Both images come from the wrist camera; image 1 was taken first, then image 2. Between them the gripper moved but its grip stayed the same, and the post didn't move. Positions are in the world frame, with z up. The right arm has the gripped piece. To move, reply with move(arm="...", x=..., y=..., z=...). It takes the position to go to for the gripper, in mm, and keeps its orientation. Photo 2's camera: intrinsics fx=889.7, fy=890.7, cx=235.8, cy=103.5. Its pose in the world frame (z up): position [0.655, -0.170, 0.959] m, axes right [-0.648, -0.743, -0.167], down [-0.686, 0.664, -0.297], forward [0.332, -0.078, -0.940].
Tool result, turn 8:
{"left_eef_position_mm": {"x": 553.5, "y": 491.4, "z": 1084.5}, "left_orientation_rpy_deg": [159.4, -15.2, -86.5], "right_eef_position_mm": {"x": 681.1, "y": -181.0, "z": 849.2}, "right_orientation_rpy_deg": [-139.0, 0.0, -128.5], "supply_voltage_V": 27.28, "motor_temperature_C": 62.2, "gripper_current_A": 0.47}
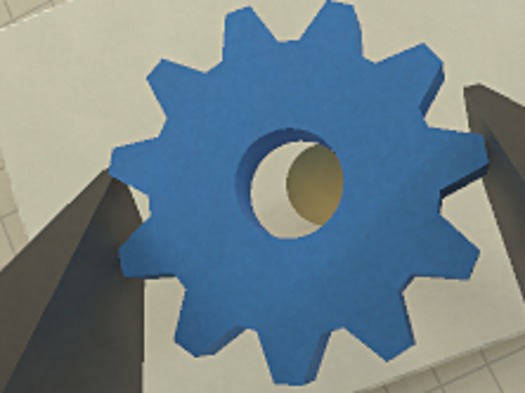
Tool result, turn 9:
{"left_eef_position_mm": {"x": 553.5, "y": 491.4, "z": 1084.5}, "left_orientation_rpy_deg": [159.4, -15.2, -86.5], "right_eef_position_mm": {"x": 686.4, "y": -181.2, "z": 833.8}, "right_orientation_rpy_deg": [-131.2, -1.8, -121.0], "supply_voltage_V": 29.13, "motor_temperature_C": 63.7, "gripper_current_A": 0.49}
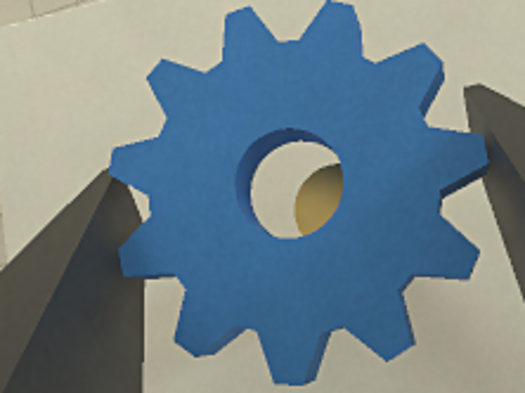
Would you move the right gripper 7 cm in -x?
move(arm="right", x=616.4, y=-181.2, z=833.8)
